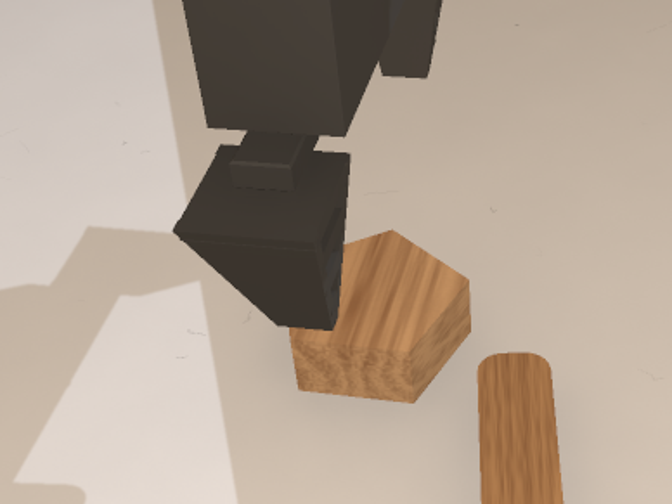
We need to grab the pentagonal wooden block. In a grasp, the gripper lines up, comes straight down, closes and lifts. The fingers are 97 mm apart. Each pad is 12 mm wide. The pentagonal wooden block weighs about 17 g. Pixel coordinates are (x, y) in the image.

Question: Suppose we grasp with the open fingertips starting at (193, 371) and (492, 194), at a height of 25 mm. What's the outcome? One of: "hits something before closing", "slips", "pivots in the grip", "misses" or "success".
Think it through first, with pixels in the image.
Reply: Way in: clear.
Between the pads: nothing. They close 7 mm short of it.
Answer: misses
